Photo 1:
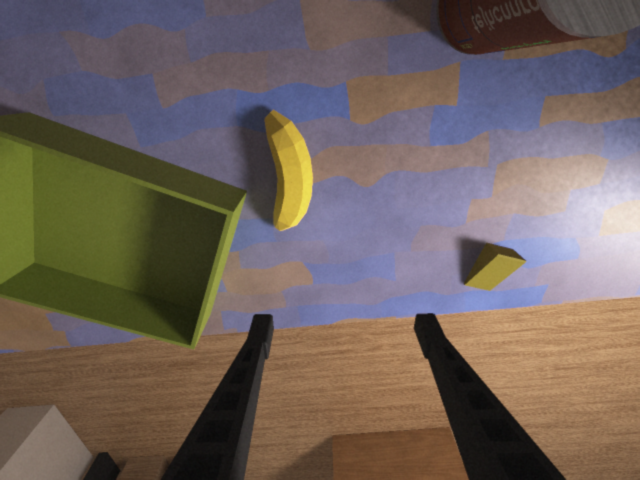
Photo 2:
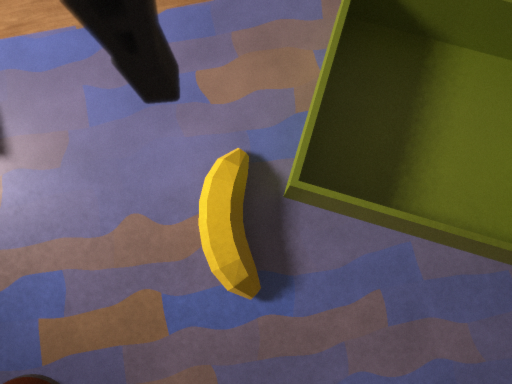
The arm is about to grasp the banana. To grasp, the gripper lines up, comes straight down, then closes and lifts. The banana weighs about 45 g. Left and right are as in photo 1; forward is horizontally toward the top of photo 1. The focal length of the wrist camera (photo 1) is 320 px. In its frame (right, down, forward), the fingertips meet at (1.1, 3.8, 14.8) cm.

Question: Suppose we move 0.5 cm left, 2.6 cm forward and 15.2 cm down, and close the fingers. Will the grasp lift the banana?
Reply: No

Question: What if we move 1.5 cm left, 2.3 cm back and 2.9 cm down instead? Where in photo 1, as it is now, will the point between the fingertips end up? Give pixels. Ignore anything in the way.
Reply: (313, 317)

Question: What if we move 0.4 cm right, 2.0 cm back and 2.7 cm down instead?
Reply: (347, 315)
